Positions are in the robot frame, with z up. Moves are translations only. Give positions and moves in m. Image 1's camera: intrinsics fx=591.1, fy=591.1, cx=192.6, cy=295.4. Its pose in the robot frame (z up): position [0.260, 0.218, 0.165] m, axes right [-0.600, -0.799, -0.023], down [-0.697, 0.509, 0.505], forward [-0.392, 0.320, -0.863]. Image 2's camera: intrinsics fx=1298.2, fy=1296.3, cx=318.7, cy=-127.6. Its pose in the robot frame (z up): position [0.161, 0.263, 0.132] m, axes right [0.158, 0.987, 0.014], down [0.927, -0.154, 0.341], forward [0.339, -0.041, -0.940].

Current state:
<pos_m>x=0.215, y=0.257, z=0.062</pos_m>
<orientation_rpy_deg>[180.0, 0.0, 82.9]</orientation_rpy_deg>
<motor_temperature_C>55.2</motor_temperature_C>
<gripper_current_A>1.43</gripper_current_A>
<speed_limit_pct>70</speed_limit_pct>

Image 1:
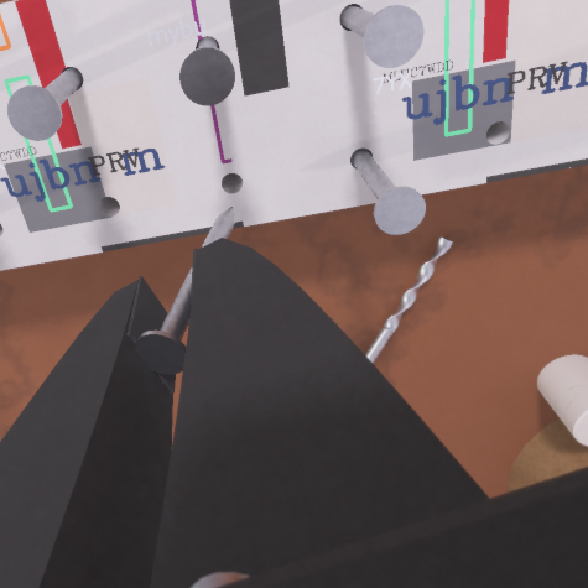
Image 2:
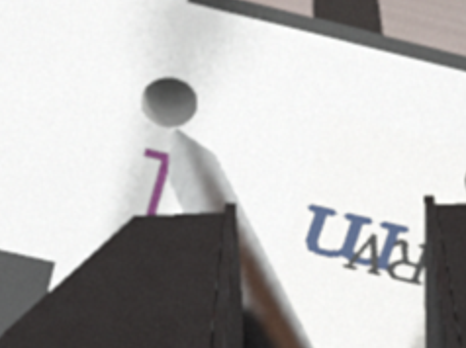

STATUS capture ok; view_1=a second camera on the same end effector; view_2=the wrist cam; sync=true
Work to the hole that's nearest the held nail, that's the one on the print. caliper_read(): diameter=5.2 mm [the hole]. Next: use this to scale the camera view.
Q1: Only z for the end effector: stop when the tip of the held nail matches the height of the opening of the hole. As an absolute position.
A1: x=0.215, y=0.257, z=0.053
